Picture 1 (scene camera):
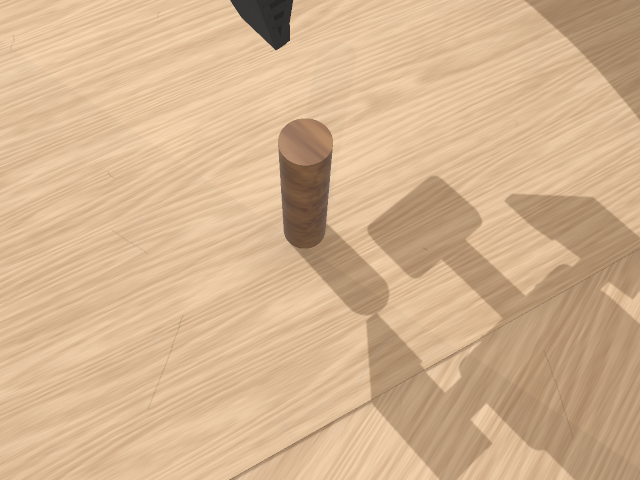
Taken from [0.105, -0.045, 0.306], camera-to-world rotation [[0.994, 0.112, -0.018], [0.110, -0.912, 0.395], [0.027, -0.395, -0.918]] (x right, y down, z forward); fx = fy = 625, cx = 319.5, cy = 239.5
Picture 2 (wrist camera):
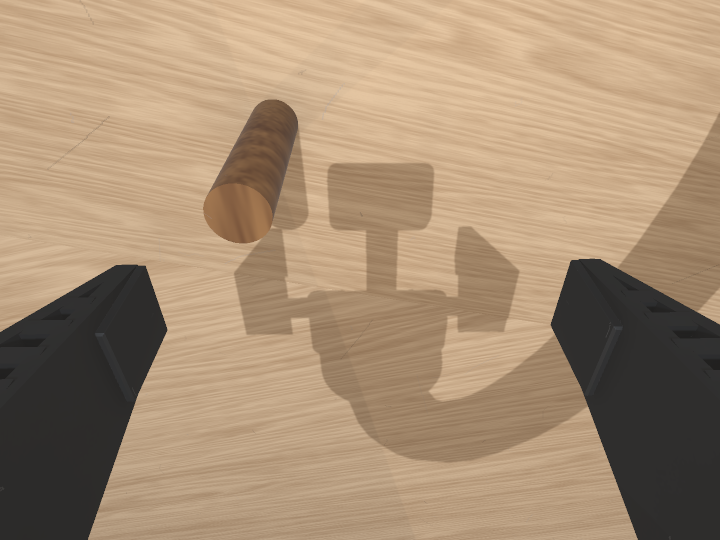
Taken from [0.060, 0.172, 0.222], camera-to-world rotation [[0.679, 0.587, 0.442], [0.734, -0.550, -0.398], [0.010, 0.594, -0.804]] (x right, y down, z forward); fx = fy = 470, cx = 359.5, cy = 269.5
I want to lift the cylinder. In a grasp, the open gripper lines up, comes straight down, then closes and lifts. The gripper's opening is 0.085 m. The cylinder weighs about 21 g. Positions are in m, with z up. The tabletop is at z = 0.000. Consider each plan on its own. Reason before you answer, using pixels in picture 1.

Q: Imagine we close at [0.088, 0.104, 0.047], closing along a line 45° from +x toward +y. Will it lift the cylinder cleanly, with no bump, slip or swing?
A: Open fingertips: [229, 214] and [370, 119]
Their height above the table: 0.047 m
Way in: clear.
The fingers overlap it by 0.041 m from their tips.
Width at the pads: 0.023 m
Once gripped, the pads press on it about 15° from head-on.
Weight: about 21 g
Center of mass: [305, 191], 0.008 m horizontally from the middle of where it's gripped
The pads can hold that.
Answer: Yes.

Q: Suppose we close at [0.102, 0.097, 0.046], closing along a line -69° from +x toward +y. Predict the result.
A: Open fingertips: [308, 109] and [355, 263]
Their height above the table: 0.046 m
Way in: clear.
The fingers overlap it by 0.041 m from their tips.
Width at the pads: 0.020 m
Once gripped, the pads press on it about 20° from head-on.
Weight: about 21 g
Center of mass: [305, 191], 0.008 m horizontally from the middle of where it's gripped
The pads can hold that.
Answer: It's held firmly, and lifts cleanly.

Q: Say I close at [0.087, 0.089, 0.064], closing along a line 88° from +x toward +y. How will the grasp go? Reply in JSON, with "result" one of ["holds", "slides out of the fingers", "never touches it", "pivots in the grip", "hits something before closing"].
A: Open fingertips: [281, 263] and [311, 95]
Their height above the table: 0.064 m
Way in: clear.
The fingers overlap it by 0.024 m from their tips.
Width at the pads: 0.022 m
Once gripped, the pads press on it head-on.
Weight: about 21 g
Center of mass: [305, 191], 0.004 m horizontally from the middle of where it's gripped
The pads can hold that.
Answer: {"result": "holds"}

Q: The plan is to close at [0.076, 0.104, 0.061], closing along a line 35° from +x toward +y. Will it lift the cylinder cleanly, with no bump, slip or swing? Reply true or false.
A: Open fingertips: [192, 184] and [358, 109]
Their height above the table: 0.061 m
Way in: clear.
The fingers overlap it by 0.026 m from their tips.
They meet a corner or a slope.
That's too steep for friction to hold.
Answer: false

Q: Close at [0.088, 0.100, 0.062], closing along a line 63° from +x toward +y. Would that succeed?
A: Open fingertips: [246, 227] and [352, 92]
Their height above the table: 0.062 m
Way in: clear.
The fingers overlap it by 0.025 m from their tips.
Width at the pads: 0.023 m
Once gripped, the pads press on it head-on.
Weight: about 21 g
Center of mass: [305, 191], 0.005 m horizontally from the middle of where it's gripped
The pads can hold that.
Answer: Yes.

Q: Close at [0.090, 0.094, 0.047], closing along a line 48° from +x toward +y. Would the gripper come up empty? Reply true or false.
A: Open fingertips: [233, 237] and [370, 133]
Their height above the table: 0.047 m
Way in: clear.
The fingers overlap it by 0.040 m from their tips.
Width at the pads: 0.022 m
Once gripped, the pads press on it head-on.
Weight: about 21 g
Center of mass: [305, 191], 0.003 m horizontally from the middle of where it's gripped
The pads can hold that.
Answer: false
